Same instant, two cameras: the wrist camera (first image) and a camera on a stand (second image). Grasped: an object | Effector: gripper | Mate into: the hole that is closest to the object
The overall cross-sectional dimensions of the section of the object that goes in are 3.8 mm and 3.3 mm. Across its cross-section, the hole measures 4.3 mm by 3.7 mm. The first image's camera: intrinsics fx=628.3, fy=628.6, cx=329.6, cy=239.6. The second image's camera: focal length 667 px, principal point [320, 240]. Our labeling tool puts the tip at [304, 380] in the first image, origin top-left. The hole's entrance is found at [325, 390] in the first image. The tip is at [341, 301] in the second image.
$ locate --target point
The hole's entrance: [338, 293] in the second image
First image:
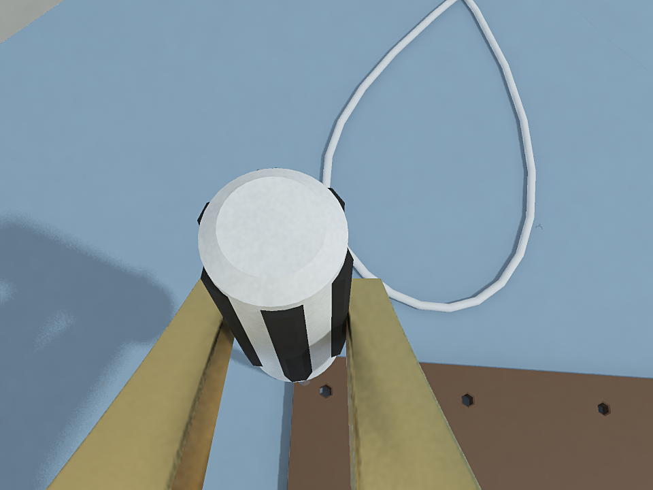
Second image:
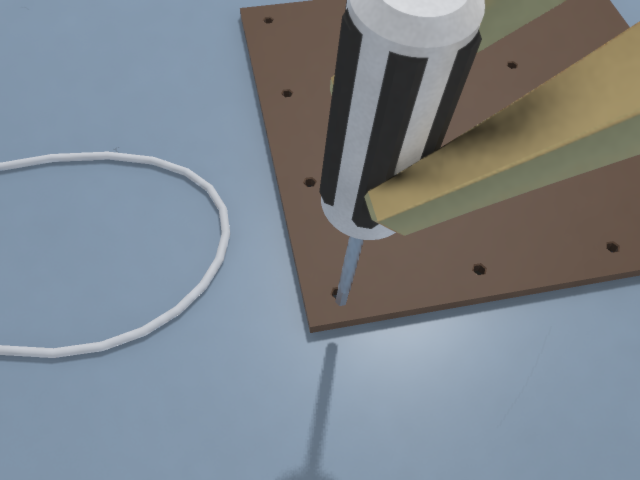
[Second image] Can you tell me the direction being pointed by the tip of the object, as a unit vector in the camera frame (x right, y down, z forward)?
[-0.07, 0.48, 0.88]

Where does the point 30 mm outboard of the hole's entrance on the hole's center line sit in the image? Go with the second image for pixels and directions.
[342, 239]

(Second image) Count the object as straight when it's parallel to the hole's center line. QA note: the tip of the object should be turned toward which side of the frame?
Right

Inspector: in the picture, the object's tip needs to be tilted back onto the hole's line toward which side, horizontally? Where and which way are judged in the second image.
Right

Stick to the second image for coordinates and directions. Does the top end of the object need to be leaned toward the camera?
No

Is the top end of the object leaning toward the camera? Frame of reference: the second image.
Yes

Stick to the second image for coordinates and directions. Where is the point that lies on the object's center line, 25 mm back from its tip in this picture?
[350, 264]

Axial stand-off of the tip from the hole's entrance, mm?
8.5 mm

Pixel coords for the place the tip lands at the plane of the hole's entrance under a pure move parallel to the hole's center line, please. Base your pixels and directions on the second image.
[339, 314]

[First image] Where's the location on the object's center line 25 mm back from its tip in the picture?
[301, 364]

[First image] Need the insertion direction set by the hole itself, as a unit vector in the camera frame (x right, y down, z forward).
[-0.12, 0.40, 0.91]

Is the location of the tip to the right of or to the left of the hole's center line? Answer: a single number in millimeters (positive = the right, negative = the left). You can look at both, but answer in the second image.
1.1

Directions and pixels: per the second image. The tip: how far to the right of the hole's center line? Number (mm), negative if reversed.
1.1

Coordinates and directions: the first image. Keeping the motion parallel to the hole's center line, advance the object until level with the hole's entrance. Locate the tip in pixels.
[302, 385]

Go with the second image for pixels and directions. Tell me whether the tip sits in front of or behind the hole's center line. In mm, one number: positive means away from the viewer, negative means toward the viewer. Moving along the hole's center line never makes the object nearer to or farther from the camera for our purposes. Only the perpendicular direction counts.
-7.8

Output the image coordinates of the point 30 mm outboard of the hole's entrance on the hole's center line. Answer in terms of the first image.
[338, 371]

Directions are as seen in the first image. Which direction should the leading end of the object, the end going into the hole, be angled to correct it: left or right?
left

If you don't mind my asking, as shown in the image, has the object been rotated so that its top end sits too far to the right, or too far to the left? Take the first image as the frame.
Its top end sits 7° too far to the left.
